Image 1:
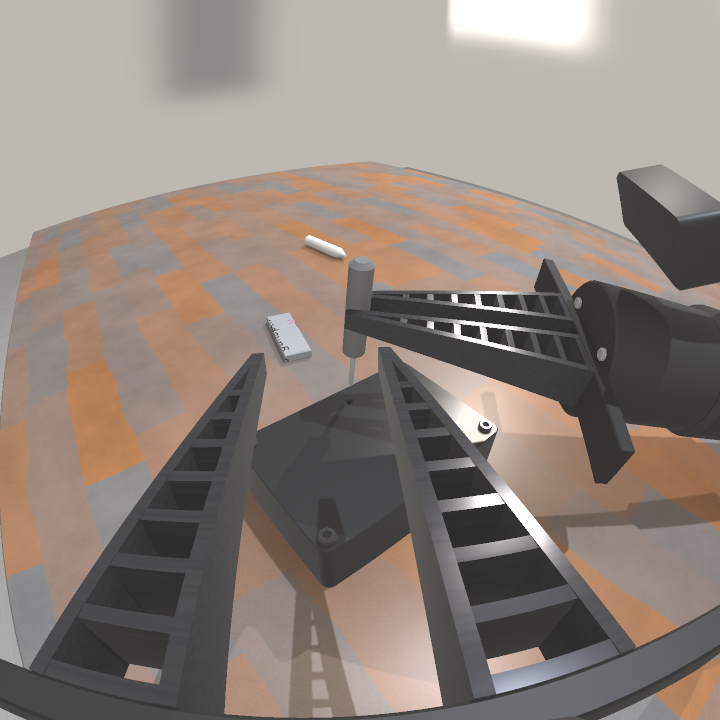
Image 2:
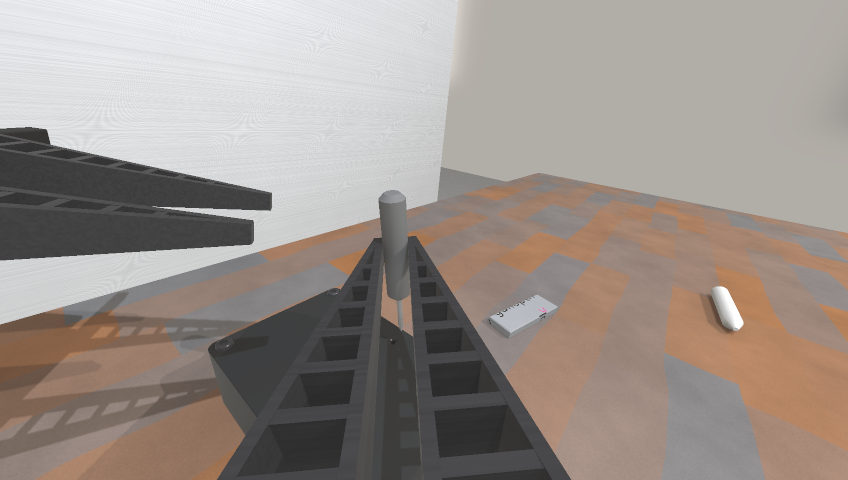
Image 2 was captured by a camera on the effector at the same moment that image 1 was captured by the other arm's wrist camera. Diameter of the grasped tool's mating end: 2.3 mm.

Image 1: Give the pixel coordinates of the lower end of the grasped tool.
(350, 386)
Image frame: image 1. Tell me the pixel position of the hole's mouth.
(349, 401)
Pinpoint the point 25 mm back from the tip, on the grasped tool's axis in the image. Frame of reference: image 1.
(354, 344)
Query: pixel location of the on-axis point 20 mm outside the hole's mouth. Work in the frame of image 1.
(349, 366)
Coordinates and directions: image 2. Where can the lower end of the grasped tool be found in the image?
(401, 331)
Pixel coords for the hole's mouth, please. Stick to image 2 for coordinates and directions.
(393, 341)
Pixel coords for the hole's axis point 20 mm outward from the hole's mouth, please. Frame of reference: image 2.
(394, 305)
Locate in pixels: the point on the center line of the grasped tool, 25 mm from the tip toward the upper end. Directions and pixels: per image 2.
(398, 286)
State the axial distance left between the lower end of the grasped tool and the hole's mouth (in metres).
0.0061
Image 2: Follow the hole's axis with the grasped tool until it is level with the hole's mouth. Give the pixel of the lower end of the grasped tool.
(400, 341)
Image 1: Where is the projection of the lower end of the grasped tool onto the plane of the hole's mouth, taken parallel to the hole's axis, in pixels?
(350, 396)
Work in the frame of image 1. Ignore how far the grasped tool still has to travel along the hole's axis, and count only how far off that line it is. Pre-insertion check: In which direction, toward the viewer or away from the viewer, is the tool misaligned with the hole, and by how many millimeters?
Away from the viewer, 3.4 mm
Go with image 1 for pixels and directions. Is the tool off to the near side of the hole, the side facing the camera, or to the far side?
far
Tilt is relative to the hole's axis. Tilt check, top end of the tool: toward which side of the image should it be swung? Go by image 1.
Left
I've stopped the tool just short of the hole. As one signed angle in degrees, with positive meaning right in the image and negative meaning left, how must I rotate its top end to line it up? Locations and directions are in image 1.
-3°
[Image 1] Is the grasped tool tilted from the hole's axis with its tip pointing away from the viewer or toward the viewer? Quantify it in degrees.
6 deg away
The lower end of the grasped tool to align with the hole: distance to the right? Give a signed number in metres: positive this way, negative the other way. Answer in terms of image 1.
-0.0004
